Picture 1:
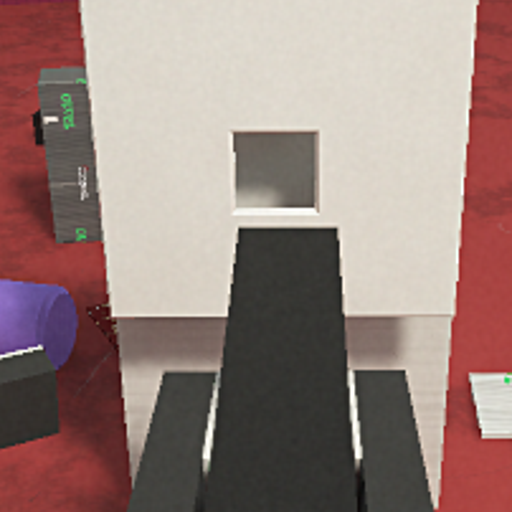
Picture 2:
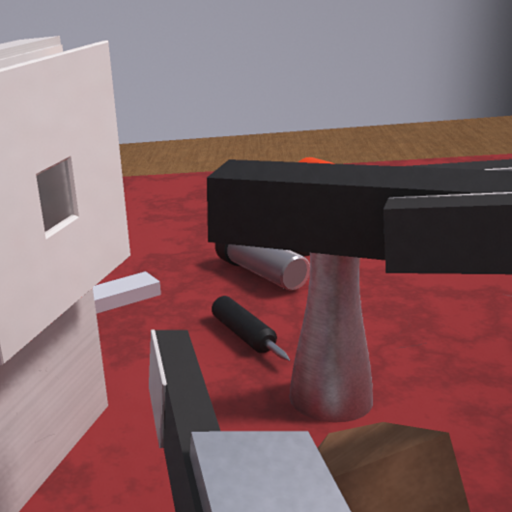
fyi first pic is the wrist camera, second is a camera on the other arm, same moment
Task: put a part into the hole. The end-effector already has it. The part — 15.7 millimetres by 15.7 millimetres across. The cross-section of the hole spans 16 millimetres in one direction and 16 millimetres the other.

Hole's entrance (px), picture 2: [58, 196]
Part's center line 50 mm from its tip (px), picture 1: [284, 465]
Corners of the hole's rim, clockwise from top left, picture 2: [38, 176], [69, 159], [77, 215], [47, 235]
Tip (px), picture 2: [218, 200]
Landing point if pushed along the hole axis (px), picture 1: [290, 174]
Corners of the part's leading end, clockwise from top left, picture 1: [238, 227], [338, 226], [336, 313], [241, 313]
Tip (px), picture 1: [288, 271]

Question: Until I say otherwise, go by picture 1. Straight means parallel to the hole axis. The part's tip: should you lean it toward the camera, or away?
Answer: away

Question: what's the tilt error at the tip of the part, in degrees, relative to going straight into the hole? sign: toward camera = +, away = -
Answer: +2°
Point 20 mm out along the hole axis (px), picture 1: [272, 213]
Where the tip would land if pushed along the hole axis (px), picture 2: [64, 194]
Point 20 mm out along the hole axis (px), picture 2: [125, 199]
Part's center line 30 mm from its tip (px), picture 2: [350, 209]
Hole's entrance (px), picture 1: [274, 173]

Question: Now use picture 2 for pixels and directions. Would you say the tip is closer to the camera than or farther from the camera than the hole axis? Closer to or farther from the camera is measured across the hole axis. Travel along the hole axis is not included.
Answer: Farther
